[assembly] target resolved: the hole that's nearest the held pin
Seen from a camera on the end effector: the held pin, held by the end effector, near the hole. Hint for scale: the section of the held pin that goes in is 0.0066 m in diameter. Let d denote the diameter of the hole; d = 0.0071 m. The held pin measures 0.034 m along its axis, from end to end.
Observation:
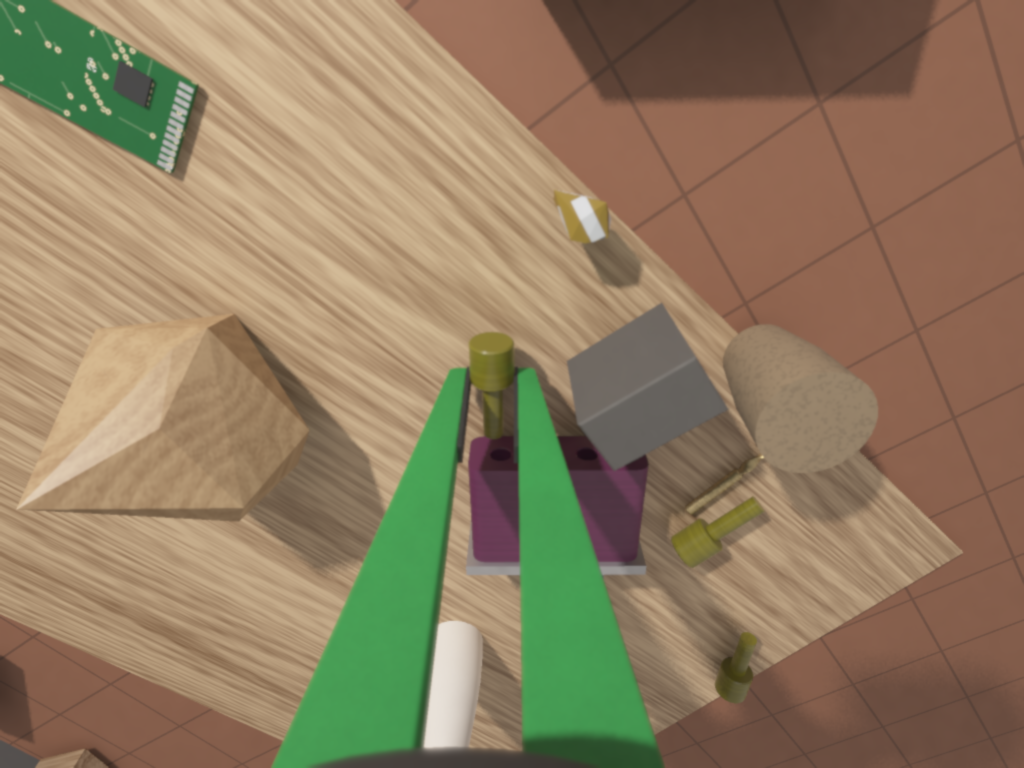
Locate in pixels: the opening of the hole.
(500, 454)

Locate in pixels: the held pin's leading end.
(493, 432)

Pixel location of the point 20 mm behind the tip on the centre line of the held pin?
(492, 381)

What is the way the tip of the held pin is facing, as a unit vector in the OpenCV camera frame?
[0.00, 0.84, 0.54]

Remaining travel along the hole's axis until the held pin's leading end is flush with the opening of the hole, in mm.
7 mm

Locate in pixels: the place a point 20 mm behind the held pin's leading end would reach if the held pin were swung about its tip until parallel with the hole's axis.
(491, 379)

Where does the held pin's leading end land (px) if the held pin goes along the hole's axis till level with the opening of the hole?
(493, 450)

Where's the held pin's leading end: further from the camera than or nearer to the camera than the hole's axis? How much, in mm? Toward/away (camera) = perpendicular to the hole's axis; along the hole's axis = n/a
2 mm further

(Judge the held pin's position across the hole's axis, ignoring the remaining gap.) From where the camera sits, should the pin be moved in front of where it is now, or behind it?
in front

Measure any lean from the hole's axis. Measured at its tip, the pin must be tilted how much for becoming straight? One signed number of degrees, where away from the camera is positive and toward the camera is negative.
-4°

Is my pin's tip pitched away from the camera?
Yes.

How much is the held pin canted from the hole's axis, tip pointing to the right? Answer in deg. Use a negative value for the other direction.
0

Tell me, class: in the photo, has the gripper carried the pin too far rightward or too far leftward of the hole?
It has carried it too far leftward.

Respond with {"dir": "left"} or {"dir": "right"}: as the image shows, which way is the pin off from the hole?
{"dir": "left"}
